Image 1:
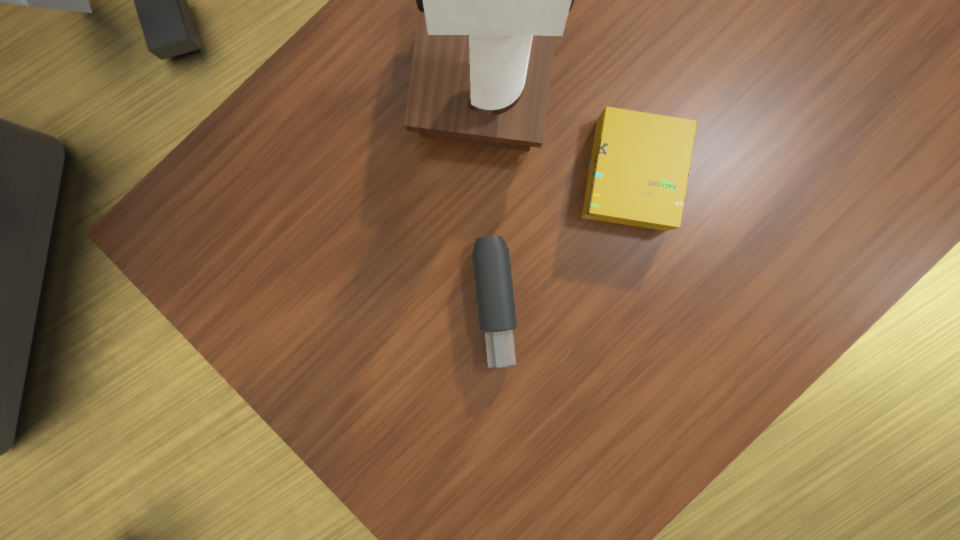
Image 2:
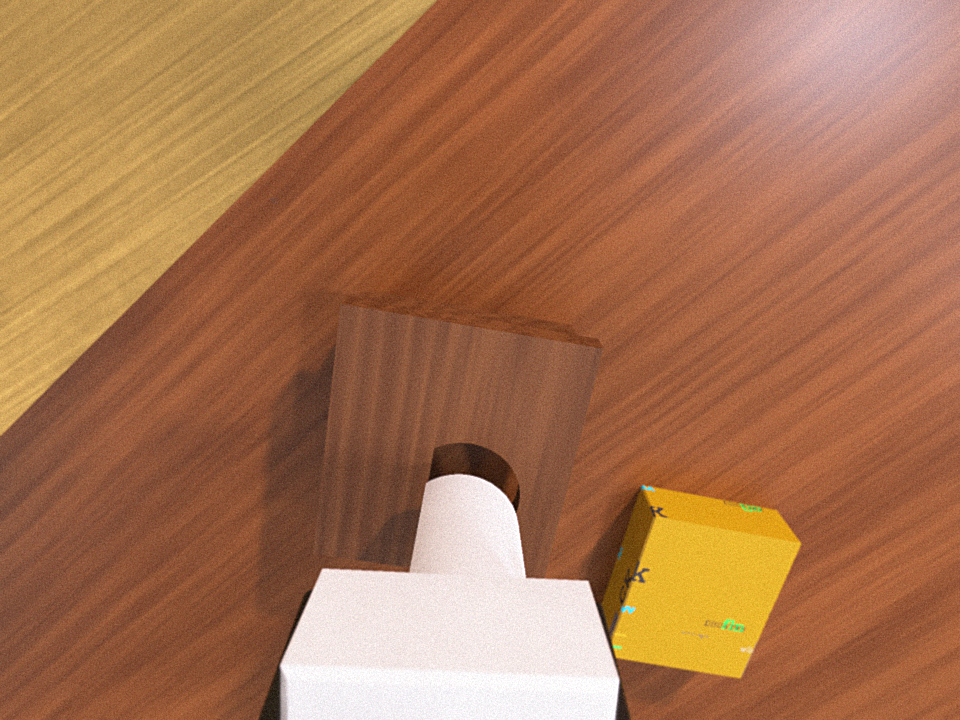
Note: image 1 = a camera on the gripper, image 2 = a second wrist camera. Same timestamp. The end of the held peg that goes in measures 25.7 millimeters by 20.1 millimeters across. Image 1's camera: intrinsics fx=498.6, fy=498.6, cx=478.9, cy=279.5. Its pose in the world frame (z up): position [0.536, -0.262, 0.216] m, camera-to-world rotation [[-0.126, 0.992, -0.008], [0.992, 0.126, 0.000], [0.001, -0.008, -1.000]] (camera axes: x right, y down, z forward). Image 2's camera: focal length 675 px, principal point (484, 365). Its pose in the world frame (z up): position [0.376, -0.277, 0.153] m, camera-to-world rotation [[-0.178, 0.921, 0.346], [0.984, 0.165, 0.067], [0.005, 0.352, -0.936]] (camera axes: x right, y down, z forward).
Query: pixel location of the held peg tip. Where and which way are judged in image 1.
(490, 77)
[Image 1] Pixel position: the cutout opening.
(490, 81)
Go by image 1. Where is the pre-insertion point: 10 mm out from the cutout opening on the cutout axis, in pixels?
(491, 70)
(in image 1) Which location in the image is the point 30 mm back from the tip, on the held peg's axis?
(493, 24)
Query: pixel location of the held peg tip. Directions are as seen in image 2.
(458, 531)
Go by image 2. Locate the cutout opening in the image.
(461, 495)
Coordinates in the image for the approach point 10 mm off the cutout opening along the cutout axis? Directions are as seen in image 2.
(459, 520)
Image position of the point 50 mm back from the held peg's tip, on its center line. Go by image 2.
(449, 690)
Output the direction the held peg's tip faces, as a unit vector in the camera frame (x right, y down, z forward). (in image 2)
[-0.01, -0.21, 0.98]
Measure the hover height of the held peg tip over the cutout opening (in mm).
9.9 mm
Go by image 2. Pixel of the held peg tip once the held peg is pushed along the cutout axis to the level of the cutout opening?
(459, 505)
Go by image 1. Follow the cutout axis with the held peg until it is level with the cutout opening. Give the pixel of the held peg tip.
(490, 88)
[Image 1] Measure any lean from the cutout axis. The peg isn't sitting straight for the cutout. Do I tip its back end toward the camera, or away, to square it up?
Toward
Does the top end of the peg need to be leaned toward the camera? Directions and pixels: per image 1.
Yes
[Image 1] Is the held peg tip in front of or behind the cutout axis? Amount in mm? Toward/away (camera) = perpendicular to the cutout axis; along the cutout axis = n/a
in front, 2.7 mm
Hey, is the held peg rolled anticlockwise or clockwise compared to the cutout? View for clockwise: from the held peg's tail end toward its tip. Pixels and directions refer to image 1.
anticlockwise
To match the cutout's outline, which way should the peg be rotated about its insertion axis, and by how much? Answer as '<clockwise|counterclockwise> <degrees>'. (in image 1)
clockwise 7
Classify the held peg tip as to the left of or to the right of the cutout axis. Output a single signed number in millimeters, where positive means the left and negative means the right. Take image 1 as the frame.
0.0
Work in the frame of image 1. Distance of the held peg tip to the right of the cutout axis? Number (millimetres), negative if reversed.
0.0
